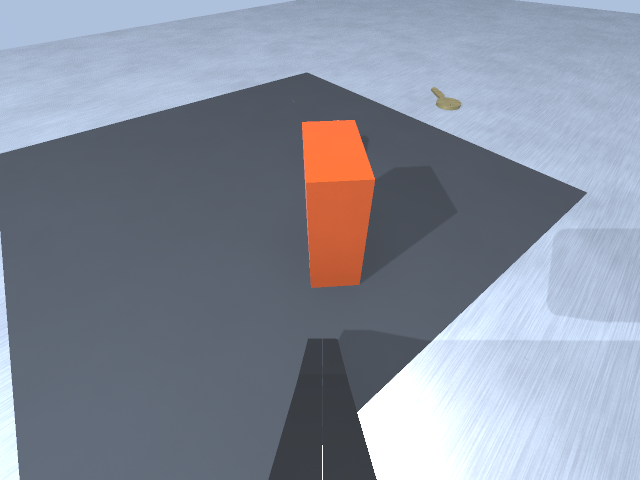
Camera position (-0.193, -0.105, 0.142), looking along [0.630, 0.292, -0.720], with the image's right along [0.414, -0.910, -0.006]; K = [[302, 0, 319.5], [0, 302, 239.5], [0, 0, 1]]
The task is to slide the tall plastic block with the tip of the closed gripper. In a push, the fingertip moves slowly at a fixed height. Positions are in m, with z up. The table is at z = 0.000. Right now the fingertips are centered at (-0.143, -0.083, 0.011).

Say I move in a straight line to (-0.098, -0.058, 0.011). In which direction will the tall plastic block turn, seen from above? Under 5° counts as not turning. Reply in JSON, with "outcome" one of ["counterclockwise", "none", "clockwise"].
{"outcome": "clockwise"}
